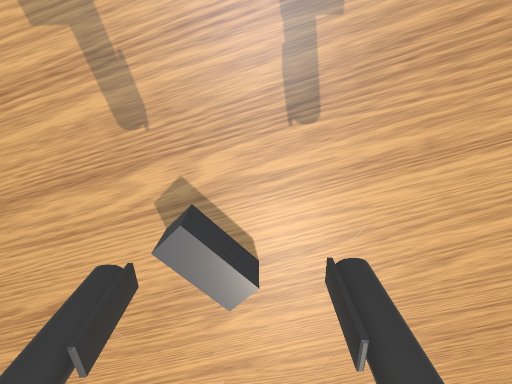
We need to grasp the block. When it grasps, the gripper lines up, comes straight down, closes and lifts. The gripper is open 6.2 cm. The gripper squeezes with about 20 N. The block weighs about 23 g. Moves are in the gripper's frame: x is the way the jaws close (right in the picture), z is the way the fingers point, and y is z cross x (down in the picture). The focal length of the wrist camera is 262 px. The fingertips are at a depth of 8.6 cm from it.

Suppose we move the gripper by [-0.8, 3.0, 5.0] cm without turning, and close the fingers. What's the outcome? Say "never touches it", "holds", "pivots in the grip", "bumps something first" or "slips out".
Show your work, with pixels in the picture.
Open fingertips: [171, 258] and [284, 255]
Their height above the table: 0.8 cm
Way in: clear.
The fingers overlap it by 1.5 cm from their tips.
Width at the pads: 3.1 cm
Once gripped, the pads press on it about 5° from head-on.
Weight: about 23 g
Center of mass: [210, 257], 0.3 cm horizontally from the middle of where it's gripped
The pads can hold that.
Answer: holds
